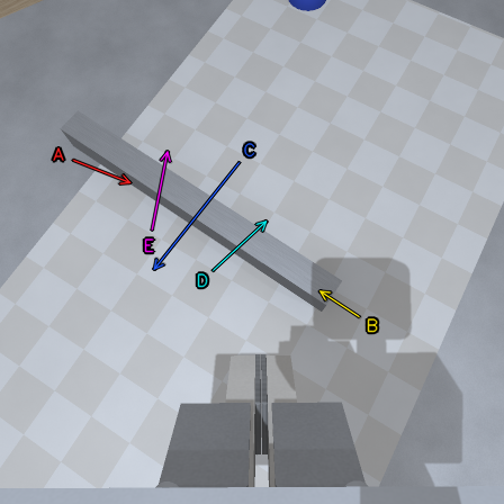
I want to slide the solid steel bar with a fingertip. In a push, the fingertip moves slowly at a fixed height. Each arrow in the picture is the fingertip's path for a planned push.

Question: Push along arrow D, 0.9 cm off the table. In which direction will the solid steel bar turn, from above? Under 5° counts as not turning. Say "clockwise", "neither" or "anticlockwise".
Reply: anticlockwise
